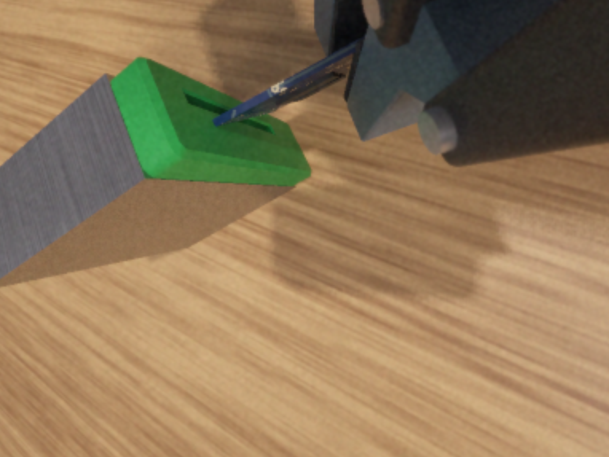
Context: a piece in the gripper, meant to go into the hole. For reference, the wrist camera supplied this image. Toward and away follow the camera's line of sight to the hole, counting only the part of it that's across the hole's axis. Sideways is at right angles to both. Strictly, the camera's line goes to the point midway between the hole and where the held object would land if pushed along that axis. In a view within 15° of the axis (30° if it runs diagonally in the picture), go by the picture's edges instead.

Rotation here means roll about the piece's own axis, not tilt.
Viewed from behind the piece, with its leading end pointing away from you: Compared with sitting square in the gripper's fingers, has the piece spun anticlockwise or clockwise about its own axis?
anticlockwise

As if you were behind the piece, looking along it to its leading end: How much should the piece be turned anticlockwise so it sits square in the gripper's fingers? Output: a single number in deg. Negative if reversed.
-18

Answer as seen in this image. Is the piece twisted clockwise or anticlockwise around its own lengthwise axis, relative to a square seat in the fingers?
anticlockwise

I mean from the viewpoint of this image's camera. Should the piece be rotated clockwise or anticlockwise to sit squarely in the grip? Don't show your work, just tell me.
clockwise

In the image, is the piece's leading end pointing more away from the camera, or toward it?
away
